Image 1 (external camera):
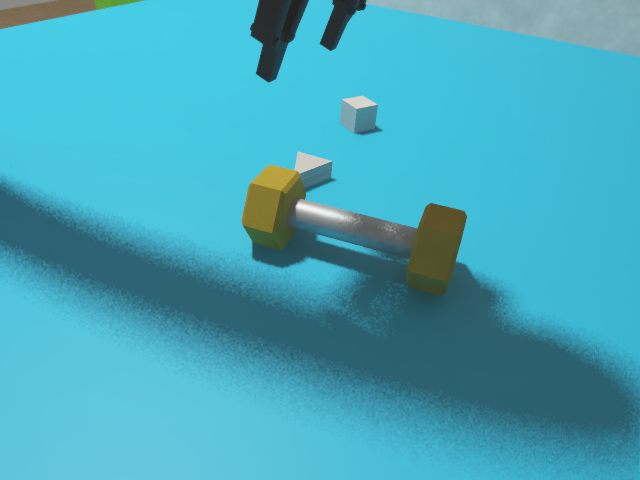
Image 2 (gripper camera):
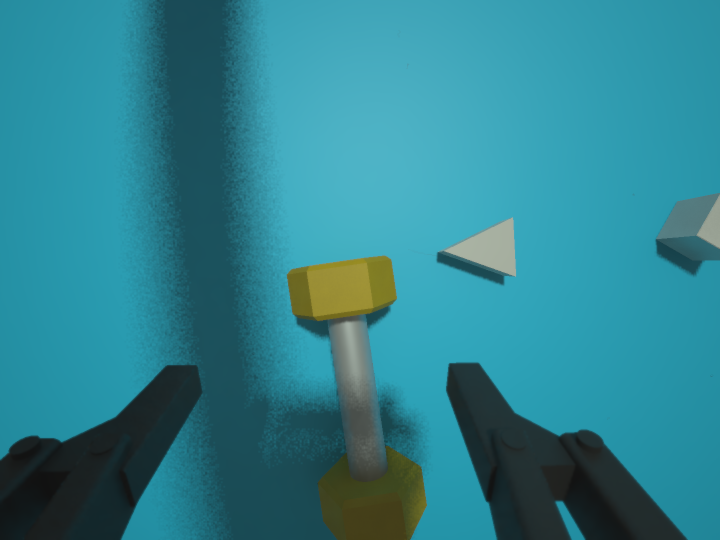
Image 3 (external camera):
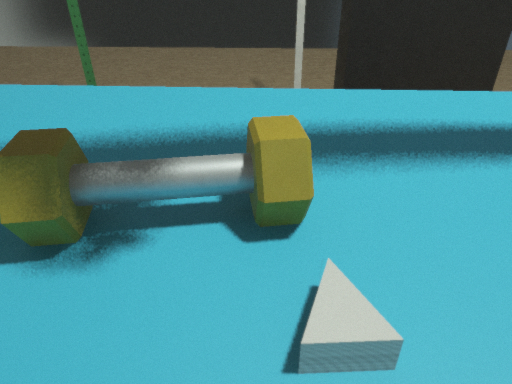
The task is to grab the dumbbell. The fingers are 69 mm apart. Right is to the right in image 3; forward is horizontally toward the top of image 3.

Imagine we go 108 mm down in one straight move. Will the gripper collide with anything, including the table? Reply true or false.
false
